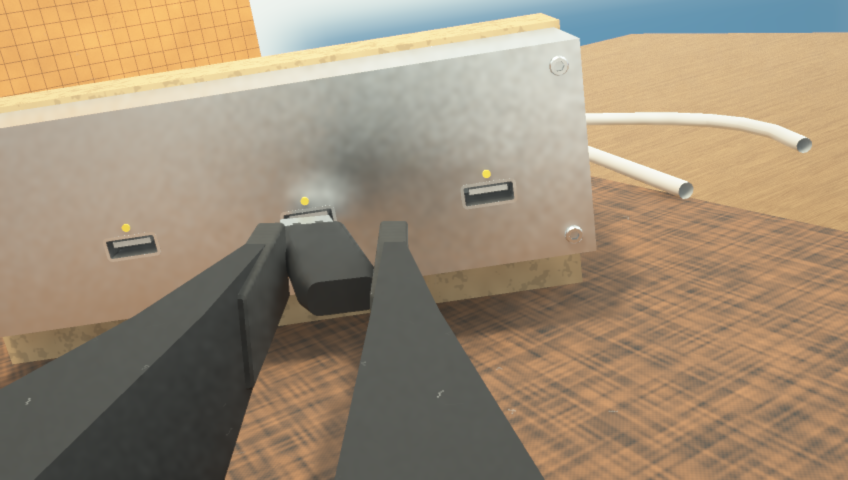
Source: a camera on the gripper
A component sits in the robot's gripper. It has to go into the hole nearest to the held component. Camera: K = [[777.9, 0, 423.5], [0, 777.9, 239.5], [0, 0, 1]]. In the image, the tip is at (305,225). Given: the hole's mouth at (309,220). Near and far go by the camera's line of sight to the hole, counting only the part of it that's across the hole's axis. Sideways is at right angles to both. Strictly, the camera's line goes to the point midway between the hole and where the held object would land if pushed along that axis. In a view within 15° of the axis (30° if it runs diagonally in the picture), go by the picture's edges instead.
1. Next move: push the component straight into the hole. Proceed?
Not yet. Swing the component's back end 12.9° to the left and 8.7° further from the camera, pivoting on its tip. Roll it 7.9° anticlockwise, as seen from its back end. Move the component 0.6 mm further from the camera. Then push it straight in.
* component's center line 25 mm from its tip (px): (321,255)
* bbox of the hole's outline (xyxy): [282, 207, 334, 233]
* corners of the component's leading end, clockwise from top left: (279,219), (329,214), (330,232), (281,237)
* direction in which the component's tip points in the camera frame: [-0.28, -0.28, 0.92]
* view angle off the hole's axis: 19.5°
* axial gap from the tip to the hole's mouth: 6.3 mm
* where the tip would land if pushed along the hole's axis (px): (308,217)
